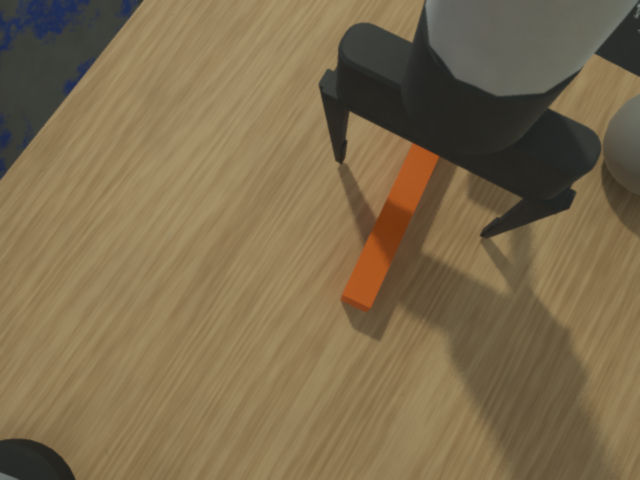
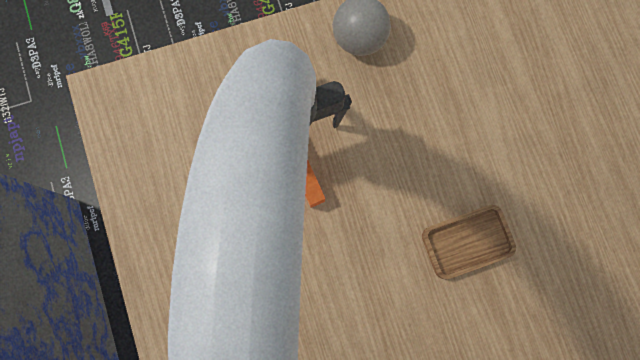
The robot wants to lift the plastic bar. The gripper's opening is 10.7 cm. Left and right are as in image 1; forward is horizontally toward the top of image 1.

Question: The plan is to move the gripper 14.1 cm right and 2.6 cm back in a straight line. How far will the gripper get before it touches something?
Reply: About 4.2 cm
